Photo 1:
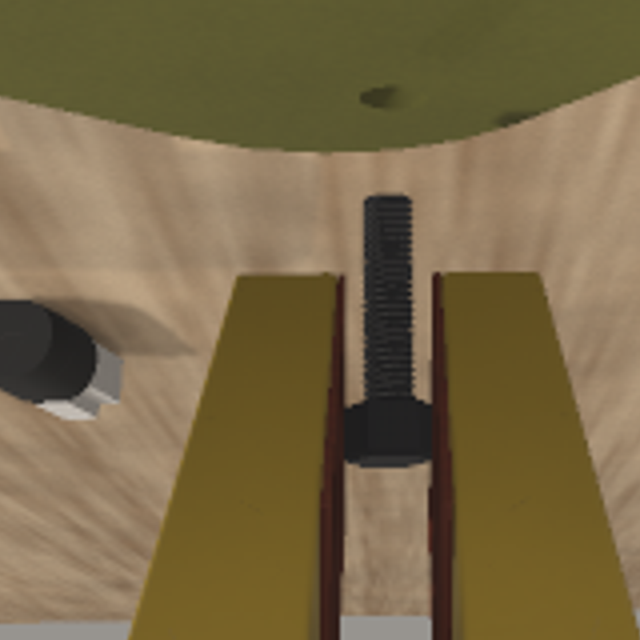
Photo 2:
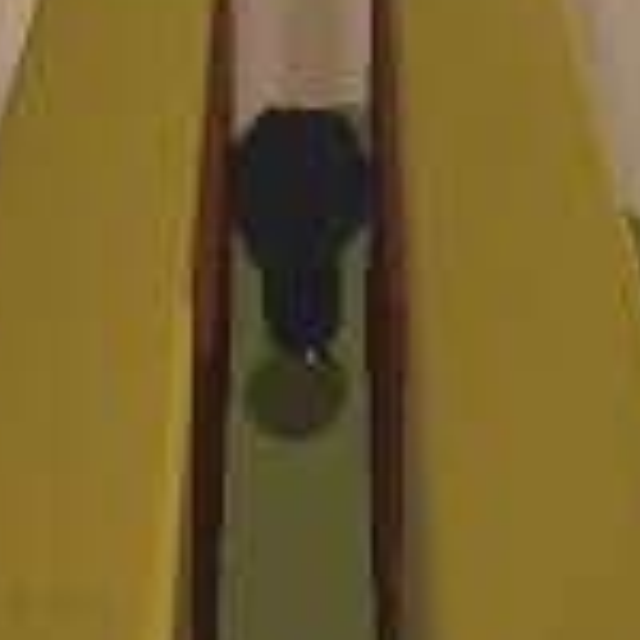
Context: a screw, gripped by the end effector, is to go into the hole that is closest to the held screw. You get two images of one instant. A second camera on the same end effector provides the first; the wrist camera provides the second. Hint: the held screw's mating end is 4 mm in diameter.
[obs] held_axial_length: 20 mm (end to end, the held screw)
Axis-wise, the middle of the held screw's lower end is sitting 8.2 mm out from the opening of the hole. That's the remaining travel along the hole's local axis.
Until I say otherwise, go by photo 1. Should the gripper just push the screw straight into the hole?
No. Move the screw 1 mm to the near side. Then slide it straight in.
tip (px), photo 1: [387, 200]
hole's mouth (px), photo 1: [393, 98]
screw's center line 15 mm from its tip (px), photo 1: [389, 397]
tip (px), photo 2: [303, 321]
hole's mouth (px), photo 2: [294, 388]
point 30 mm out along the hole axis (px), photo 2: [297, 154]
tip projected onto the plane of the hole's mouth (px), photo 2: [302, 377]
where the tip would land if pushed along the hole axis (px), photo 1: [388, 100]
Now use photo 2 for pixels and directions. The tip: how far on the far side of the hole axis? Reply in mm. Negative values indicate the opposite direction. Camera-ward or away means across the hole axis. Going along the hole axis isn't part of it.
1
